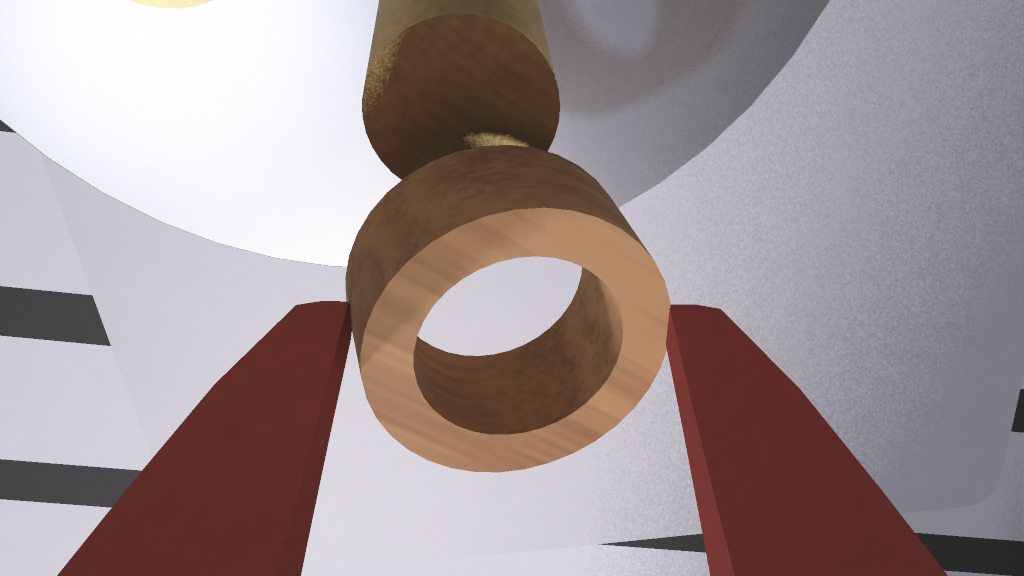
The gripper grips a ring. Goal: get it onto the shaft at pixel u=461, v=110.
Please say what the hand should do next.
Tilt the ring's rear end 10.4° to the left, pivoting on its leading end. Shift the ring 2.5 mm to the left and 22.0 mm nearer to the camera. Then push it straight on.
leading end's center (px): (489, 276)
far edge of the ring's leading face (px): (494, 389)
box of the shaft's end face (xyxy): [362, 13, 559, 198]
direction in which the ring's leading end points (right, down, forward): [-0.23, -0.52, 0.82]
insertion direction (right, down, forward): [-0.05, -0.54, 0.84]
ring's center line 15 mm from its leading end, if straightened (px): (493, 340)
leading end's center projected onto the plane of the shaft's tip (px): (488, 258)
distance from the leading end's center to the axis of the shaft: 22.2 mm
